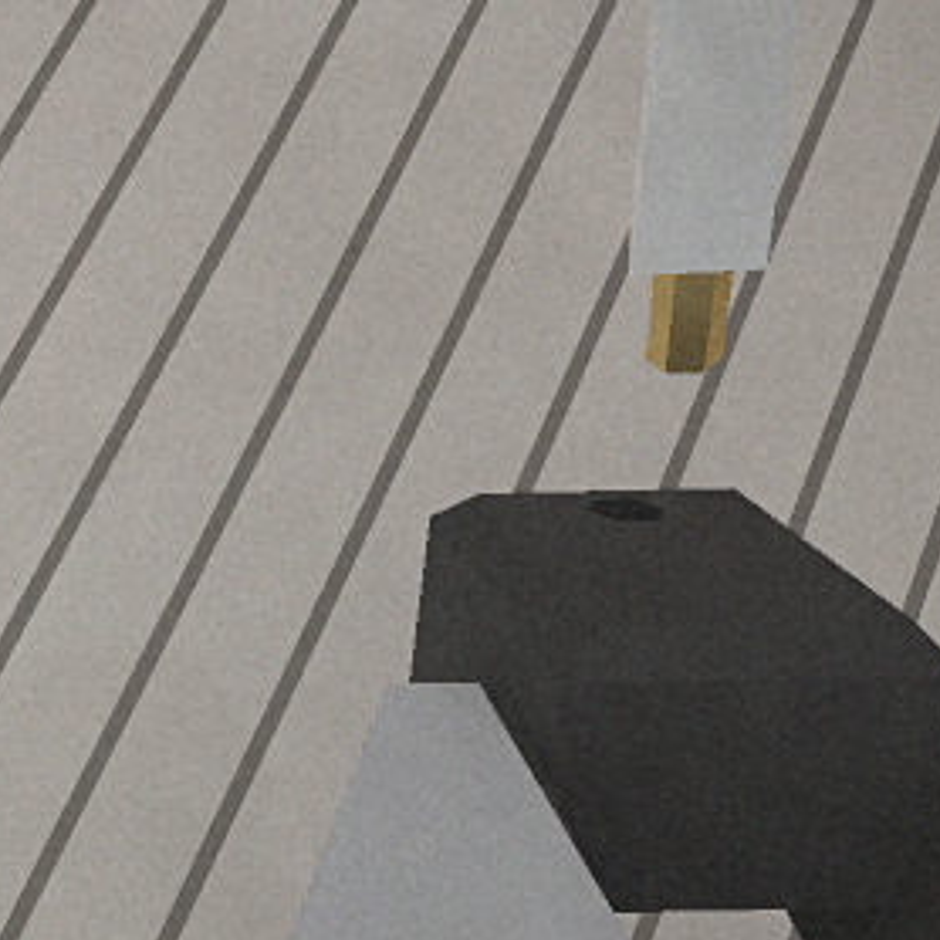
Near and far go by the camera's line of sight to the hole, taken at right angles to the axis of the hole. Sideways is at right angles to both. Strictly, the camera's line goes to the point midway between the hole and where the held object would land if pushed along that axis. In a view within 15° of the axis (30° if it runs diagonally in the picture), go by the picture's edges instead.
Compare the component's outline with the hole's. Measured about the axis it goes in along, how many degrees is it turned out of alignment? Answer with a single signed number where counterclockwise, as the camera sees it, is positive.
-18 degrees

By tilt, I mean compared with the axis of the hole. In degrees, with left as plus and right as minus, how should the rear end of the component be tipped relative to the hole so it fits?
-4°

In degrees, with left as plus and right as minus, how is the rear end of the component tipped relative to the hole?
+4°

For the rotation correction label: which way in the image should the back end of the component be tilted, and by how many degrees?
Right, 4°

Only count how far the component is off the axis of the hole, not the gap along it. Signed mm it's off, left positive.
-1.6 mm

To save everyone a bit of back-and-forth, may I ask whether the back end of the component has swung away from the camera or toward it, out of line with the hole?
Toward
